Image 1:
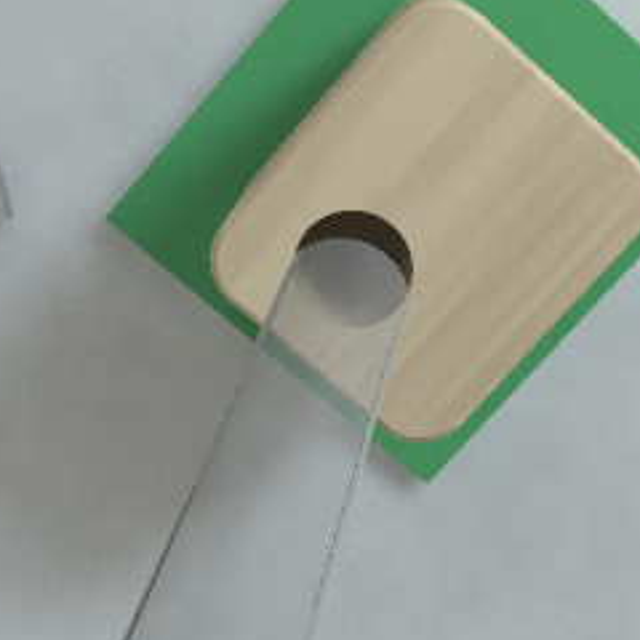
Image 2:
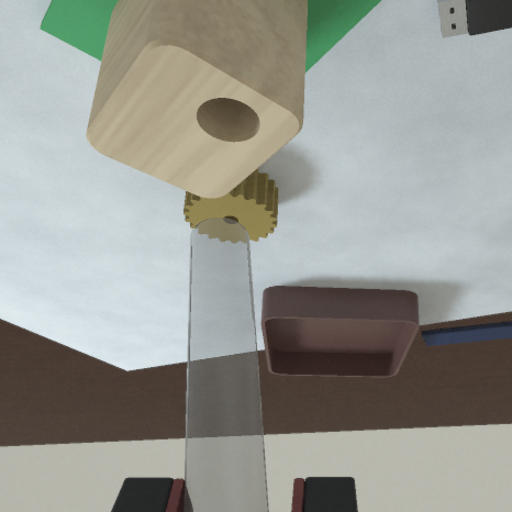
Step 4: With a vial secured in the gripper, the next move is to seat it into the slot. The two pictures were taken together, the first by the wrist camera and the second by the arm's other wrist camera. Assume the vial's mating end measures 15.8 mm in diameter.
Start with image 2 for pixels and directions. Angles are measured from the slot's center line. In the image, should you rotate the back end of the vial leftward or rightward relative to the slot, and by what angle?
Leftward, 4°
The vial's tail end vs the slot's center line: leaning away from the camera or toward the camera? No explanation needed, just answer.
Toward
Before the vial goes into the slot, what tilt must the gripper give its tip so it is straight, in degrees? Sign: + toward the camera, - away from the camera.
+19°
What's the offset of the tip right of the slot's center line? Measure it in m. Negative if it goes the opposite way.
0.001
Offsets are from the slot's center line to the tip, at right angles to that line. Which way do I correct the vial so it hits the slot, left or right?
left
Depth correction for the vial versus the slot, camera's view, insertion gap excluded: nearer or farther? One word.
nearer
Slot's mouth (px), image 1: (352, 269)
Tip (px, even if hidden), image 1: (347, 290)
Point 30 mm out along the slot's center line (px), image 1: (345, 317)
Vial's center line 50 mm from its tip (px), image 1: (252, 551)
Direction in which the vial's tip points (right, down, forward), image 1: [0.14, -0.53, 0.84]
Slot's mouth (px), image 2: (228, 121)
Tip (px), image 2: (220, 237)
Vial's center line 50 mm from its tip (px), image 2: (223, 386)
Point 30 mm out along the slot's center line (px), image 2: (219, 208)
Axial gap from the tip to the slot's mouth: 0.036 m
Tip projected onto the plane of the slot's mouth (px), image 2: (230, 132)
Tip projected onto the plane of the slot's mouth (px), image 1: (355, 237)
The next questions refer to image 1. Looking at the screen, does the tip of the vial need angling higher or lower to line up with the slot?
Lower
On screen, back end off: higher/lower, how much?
Lower, 17°
